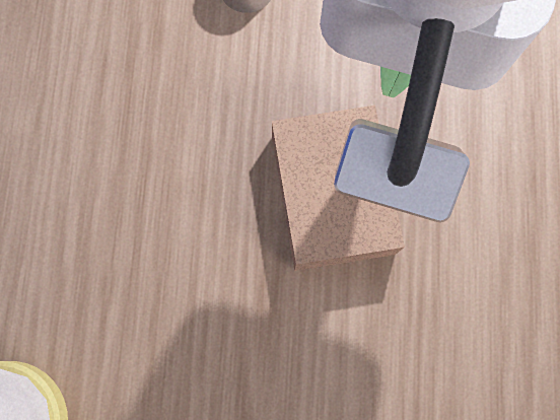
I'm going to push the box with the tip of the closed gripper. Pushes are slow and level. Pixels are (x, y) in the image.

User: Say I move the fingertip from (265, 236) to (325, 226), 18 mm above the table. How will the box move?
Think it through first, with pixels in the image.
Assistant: In the image, it goes mostly right.
The center of mass is at (334, 188).
The push's line passes below the center of mass.
Pushing right, below the center of mass, turns it counterclockwise.
Answer: It slides, and turns counterclockwise by about 25° (seen from above).
